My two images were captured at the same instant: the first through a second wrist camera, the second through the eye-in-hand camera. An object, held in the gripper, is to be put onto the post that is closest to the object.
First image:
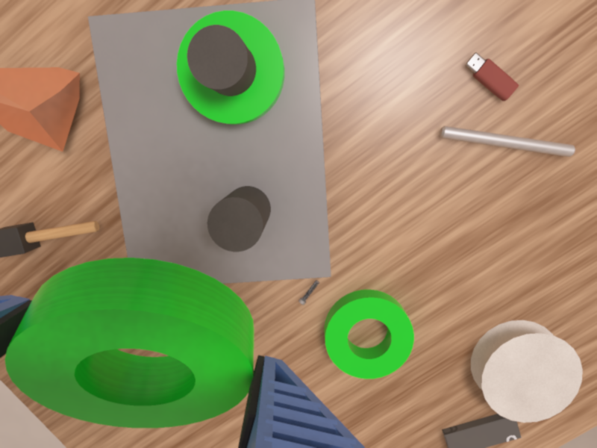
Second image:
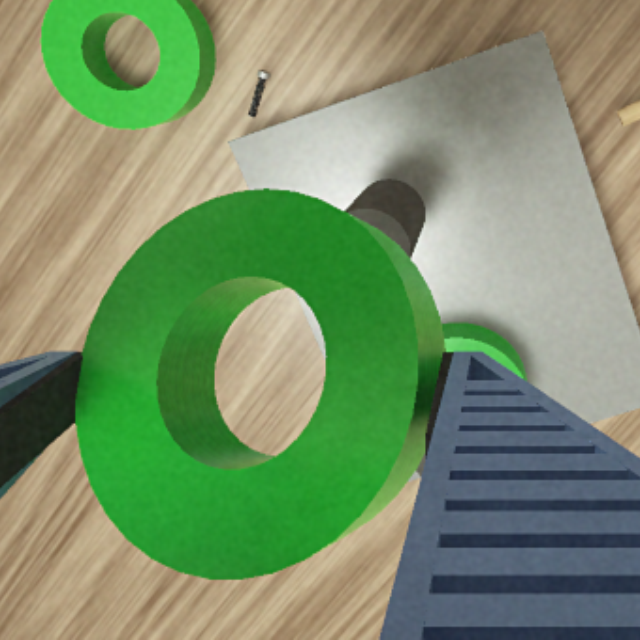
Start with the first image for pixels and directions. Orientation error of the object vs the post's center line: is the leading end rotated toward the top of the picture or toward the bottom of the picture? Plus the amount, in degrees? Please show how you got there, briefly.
Leading end at (148, 329)
10 mm back along its center line: (139, 366)
If it were straight, that would be at (132, 349)
The difference has a component of 19.8 px toward the bottom of the picture
At about 3.99 px/mm, that's 19.8 / 3.99 = 5.0 mm
Its rear end leans asin(5.0 / 10) = 30° that way, so its leading end points toward the top of the picture
Answer: Up, 30 degrees
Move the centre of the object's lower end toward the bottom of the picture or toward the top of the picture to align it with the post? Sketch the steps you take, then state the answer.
Leading end at (148, 329), post at (235, 225)
Gap along the axis ≈ 88.6 mm
Pushed straight on, it lands at (220, 240)
Its miss has a component of 15.8 px toward the bottom of the picture
Scale that way ≈ 2.12 px/mm
Offset = 15.8 / 2.12 = 7.5 mm
Answer: Up
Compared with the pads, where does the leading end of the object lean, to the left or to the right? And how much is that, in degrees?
Left, 11 degrees
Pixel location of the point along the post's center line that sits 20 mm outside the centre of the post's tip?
(226, 235)
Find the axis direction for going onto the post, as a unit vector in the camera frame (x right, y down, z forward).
[0.02, -0.21, 0.98]
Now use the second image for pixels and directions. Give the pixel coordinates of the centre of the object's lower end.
(288, 369)
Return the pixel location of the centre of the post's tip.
(367, 250)
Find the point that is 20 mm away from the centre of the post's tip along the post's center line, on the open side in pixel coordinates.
(353, 273)
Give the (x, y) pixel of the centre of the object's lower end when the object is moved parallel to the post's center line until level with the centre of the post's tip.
(382, 221)
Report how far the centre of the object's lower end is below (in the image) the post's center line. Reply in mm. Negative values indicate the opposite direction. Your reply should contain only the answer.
-8.9
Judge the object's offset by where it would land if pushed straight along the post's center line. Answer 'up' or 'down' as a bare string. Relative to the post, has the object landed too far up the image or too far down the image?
up
